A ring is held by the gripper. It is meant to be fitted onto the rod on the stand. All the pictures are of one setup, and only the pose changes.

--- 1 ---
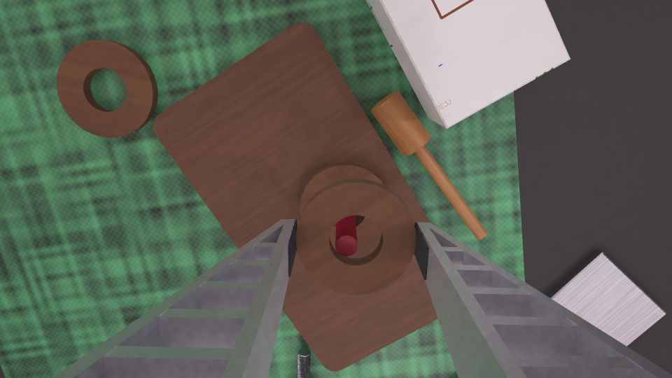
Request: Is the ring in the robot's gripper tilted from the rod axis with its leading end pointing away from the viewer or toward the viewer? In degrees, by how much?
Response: 0 deg

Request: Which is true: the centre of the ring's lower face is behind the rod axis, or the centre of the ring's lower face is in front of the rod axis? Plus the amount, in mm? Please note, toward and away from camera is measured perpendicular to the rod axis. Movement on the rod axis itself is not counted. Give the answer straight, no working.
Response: in front, 3.9 mm

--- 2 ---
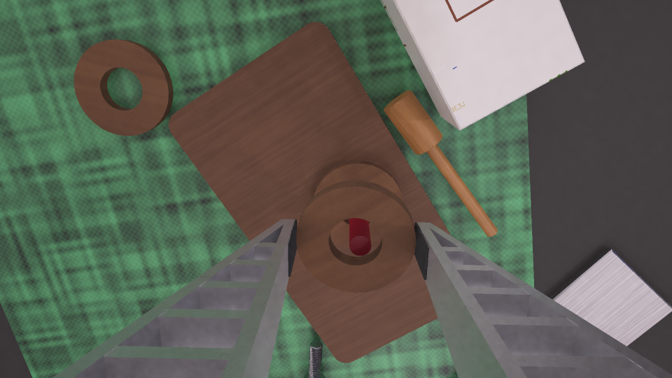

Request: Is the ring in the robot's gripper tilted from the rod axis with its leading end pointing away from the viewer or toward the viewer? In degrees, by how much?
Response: toward, 5 deg

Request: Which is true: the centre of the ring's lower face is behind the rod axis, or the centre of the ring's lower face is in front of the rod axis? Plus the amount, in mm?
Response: in front, 5.6 mm

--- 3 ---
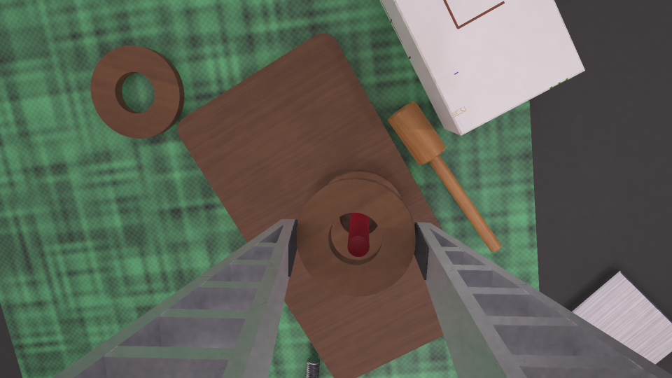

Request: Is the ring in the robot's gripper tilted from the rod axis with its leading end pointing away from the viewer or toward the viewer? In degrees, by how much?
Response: away, 3 deg

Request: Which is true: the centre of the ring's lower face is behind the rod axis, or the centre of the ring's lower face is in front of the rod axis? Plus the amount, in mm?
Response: in front, 4.6 mm

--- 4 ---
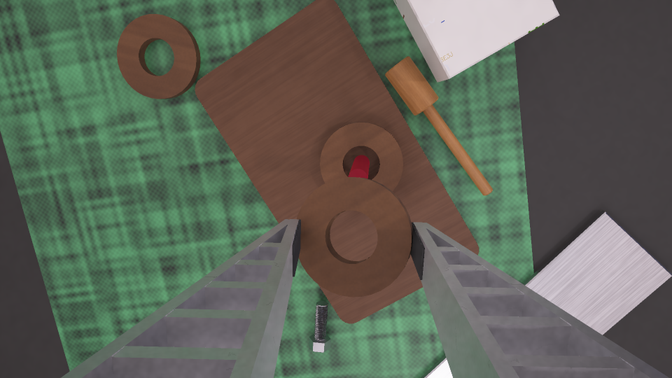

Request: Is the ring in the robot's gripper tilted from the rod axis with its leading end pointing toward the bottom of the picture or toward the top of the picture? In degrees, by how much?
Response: down, 10 deg

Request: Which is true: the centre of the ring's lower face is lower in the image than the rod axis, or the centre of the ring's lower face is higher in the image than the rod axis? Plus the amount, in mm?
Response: lower, 14.1 mm

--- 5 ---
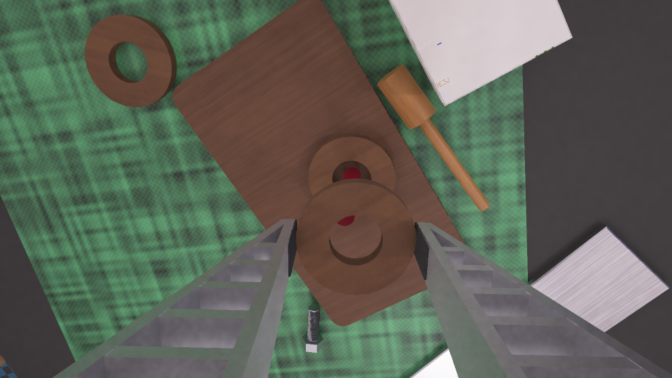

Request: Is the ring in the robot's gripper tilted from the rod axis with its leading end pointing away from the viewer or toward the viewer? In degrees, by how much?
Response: away, 6 deg

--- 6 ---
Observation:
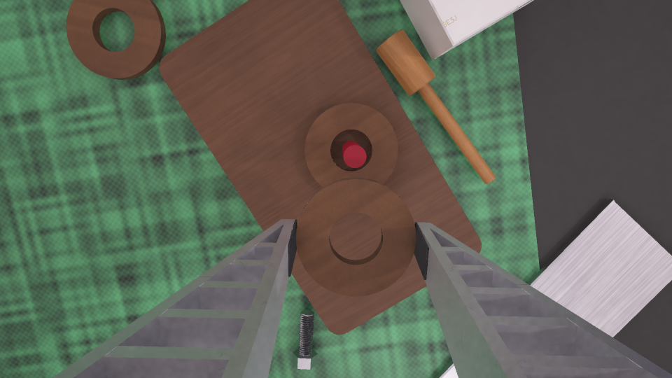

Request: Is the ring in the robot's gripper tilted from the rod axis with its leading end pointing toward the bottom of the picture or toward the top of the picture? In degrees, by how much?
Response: 0 deg

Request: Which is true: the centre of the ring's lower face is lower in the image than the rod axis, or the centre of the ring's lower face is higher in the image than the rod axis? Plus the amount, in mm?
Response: lower, 24.6 mm

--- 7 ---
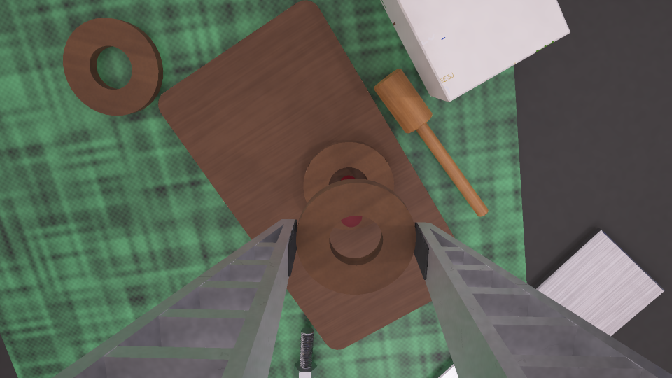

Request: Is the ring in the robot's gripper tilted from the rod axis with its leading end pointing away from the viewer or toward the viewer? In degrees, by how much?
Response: toward, 1 deg

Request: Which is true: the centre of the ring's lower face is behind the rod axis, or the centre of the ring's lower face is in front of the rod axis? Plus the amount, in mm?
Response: behind, 4.3 mm

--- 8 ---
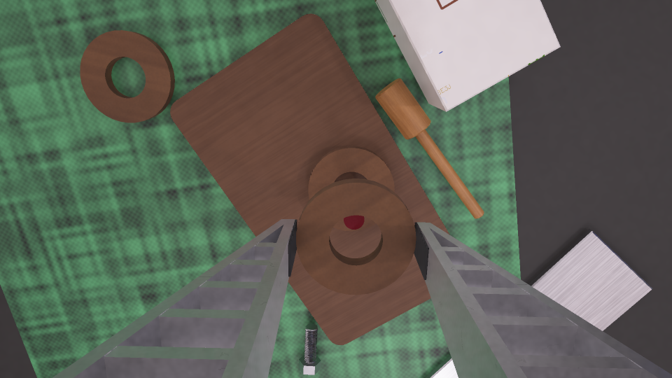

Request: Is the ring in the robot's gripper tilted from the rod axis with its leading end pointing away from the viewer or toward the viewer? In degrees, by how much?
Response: 0 deg

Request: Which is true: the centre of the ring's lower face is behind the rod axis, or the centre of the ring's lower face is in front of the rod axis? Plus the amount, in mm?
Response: 0.0 mm
